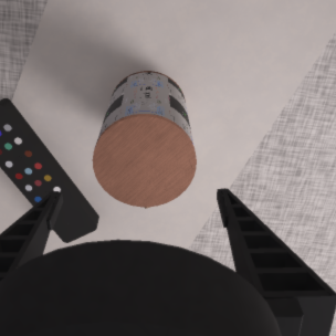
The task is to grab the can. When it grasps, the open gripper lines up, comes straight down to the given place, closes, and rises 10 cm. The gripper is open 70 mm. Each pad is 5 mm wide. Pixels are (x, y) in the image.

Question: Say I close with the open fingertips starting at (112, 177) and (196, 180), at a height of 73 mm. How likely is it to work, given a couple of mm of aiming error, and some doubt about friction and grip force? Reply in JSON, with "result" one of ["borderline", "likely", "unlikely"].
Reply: {"result": "unlikely"}
